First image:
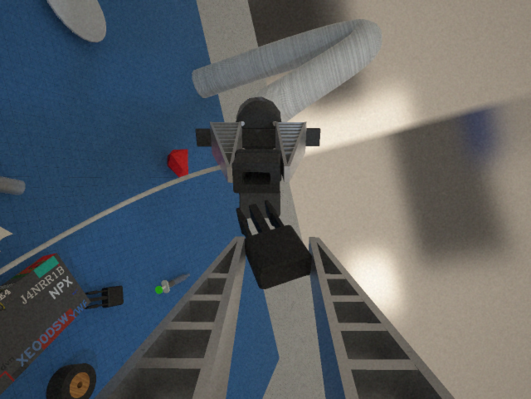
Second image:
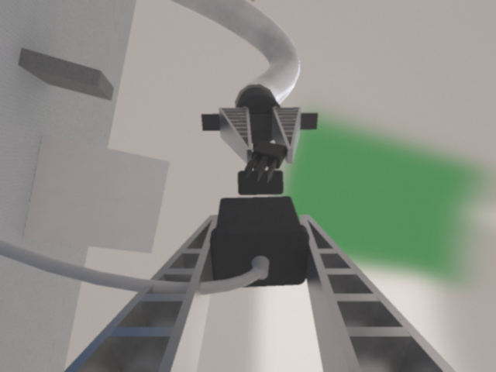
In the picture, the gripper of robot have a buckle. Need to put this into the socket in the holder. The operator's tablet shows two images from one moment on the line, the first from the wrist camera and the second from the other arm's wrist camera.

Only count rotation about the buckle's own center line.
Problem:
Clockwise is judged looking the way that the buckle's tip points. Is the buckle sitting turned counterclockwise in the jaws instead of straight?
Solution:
yes
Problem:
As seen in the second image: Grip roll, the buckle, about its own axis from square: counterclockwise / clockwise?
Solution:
clockwise
